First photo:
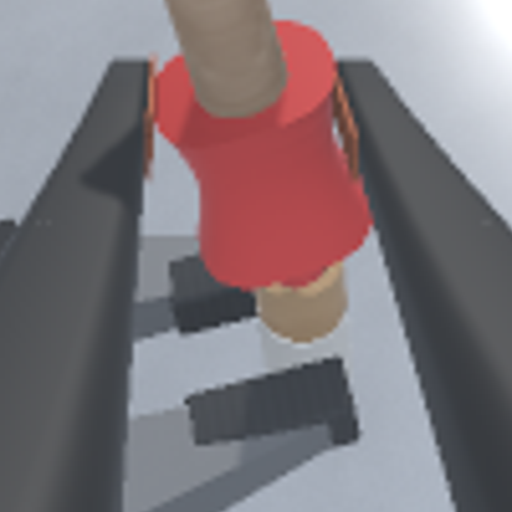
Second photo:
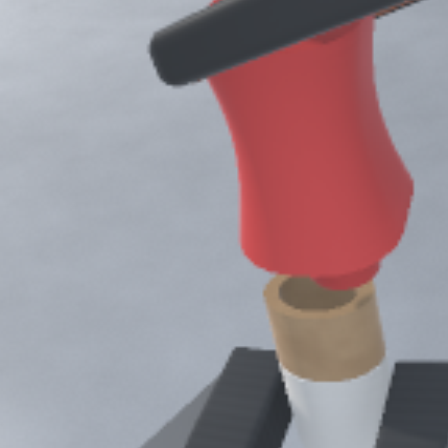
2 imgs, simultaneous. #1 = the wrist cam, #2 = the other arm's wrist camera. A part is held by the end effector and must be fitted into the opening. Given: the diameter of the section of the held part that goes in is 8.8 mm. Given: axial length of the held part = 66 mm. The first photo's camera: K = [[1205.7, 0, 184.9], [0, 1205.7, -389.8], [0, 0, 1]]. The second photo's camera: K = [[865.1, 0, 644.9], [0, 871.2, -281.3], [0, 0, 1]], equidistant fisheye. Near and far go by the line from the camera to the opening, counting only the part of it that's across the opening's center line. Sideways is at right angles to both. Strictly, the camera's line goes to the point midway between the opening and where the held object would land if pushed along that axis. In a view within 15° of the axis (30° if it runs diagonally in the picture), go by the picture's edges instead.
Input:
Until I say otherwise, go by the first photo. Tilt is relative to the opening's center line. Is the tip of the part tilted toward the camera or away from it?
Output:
toward
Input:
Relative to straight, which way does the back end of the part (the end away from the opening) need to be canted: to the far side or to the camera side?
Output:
Camera side
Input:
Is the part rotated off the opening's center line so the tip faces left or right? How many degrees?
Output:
right, 8°
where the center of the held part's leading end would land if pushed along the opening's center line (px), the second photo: (349,293)
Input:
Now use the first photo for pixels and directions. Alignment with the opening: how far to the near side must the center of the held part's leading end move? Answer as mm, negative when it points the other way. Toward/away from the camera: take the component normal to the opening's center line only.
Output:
-3.9
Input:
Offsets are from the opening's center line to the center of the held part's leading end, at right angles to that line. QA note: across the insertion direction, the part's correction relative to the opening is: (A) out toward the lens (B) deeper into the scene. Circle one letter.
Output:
B
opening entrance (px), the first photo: (296,254)
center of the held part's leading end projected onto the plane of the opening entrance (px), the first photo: (300,278)
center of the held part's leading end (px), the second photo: (344,268)
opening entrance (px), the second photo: (319,289)
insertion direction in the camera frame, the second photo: [0.04, 1.00, -0.09]
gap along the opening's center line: 3.5 mm
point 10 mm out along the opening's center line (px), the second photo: (306,218)
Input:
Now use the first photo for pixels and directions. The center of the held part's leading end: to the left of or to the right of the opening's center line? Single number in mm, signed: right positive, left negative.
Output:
+0.2
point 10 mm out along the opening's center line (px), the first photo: (290,205)
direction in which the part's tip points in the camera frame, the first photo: [0.25, 0.90, 0.36]
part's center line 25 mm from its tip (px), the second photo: (299,84)
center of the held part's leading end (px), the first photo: (298,261)
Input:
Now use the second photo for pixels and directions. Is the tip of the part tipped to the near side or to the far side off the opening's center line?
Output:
far side
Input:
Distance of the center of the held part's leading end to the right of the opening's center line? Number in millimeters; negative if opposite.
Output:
+3.6
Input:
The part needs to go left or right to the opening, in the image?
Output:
Left
